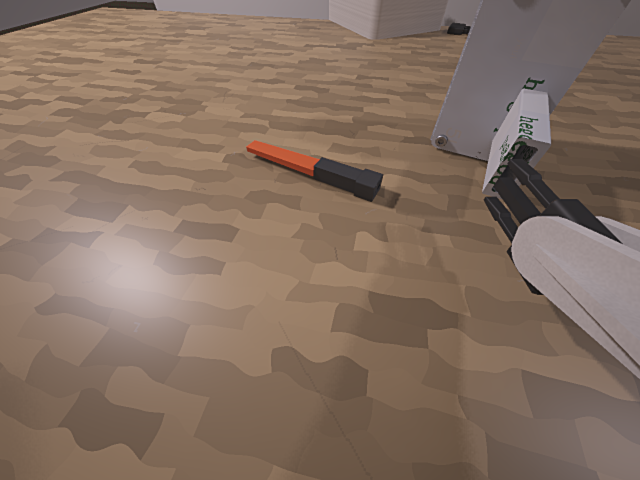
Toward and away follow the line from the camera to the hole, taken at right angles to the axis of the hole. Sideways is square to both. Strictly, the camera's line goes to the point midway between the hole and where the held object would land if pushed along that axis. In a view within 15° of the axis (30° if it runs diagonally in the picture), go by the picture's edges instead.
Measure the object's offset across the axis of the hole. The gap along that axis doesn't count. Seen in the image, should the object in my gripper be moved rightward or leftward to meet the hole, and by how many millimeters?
Rightward, 3 mm
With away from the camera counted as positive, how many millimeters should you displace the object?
3 mm
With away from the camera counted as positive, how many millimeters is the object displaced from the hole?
-3 mm
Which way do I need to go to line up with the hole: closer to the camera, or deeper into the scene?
Deeper into the scene.
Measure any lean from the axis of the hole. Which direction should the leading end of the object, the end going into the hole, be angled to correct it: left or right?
right
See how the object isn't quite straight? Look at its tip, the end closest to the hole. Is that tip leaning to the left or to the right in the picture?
Left
